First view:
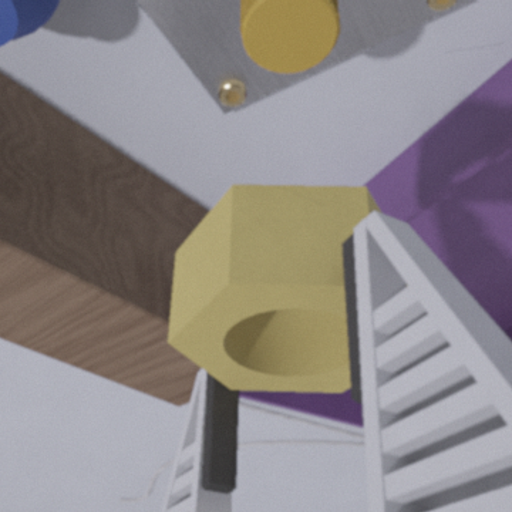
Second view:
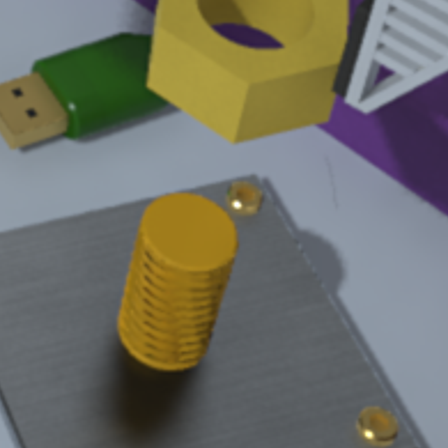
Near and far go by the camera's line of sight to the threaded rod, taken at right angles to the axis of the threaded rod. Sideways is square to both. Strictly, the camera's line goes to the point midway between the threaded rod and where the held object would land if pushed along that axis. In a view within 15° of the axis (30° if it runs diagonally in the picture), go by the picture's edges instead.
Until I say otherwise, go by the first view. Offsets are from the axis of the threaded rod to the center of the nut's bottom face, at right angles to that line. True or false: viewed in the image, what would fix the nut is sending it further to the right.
True
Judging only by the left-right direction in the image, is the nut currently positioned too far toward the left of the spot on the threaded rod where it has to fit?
Yes
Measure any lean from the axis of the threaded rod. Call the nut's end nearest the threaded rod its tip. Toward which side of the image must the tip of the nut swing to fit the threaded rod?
Left
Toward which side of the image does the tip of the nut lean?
Right
